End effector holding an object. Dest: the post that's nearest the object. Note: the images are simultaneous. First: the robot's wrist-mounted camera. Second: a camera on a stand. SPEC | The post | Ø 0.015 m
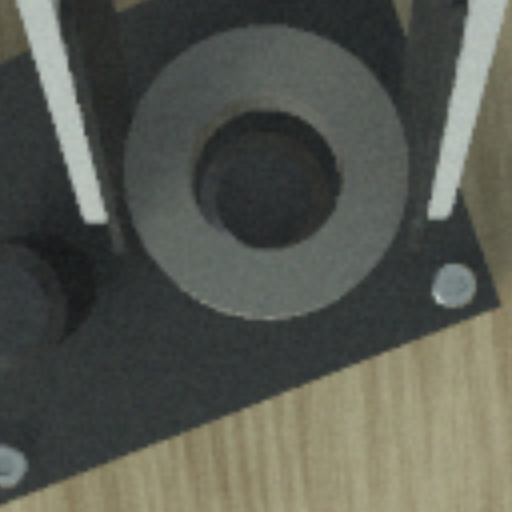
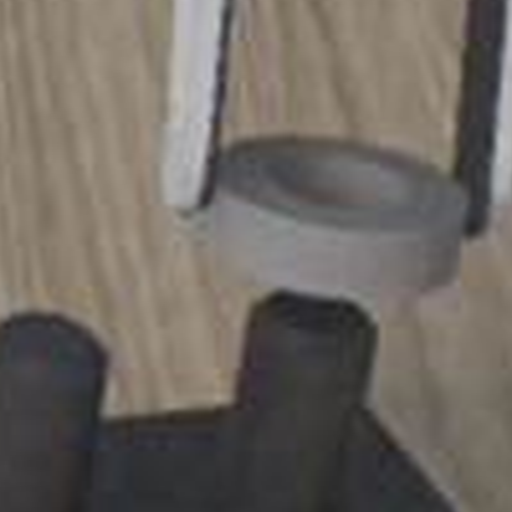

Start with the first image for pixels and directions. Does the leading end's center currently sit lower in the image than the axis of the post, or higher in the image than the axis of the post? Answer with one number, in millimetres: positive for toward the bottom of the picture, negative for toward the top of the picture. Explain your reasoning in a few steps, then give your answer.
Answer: Leading end at (266, 183), post at (264, 200)
Gap along the axis ≈ 6.7 mm
Pushed straight on, it lands at (266, 183)
Its miss has a component of 16.6 px toward the top of the picture
Scale that way ≈ 9.02 px/mm
Offset = 16.6 / 9.02 = 1.8 mm
Answer: -1.8
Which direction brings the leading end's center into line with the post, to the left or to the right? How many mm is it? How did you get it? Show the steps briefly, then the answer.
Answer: Leading end at (266, 183), post at (264, 200)
Gap along the axis ≈ 6.7 mm
Pushed straight on, it lands at (266, 183)
Its miss has a component of 2.2 px to the right
Scale that way ≈ 8.79 px/mm
Offset = 2.2 / 8.79 = 0.3 mm
Answer: Left, 0.3 mm
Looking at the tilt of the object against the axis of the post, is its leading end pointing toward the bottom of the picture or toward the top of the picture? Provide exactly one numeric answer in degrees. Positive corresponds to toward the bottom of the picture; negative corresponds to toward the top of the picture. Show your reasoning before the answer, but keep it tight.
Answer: Leading end at (266, 183)
10 mm back along its center line: (266, 169)
If it were straight, that would be at (267, 184)
The difference has a component of 15.3 px toward the top of the picture
At about 10.2 px/mm, that's 15.3 / 10.2 = 1.5 mm
Its tail end leans asin(1.5 / 10) = 9° that way, so its leading end points toward the bottom of the picture
Answer: +9
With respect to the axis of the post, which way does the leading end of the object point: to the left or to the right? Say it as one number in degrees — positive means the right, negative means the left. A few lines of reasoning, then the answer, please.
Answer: Leading end at (266, 183)
10 mm back along its center line: (266, 169)
If it were straight, that would be at (267, 184)
The difference has a component of 0.5 px to the left
At about 9.92 px/mm, that's 0.5 / 9.92 = 0.1 mm
Its tail end leans asin(0.1 / 10) = 1° that way, so its leading end points to the right
Answer: +1
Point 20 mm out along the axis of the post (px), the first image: (264, 203)
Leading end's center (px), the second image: (327, 250)
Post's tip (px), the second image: (316, 309)
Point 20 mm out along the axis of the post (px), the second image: (347, 154)
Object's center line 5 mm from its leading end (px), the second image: (334, 208)
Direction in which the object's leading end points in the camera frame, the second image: [-0.12, 0.91, 0.40]
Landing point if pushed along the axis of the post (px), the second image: (317, 301)
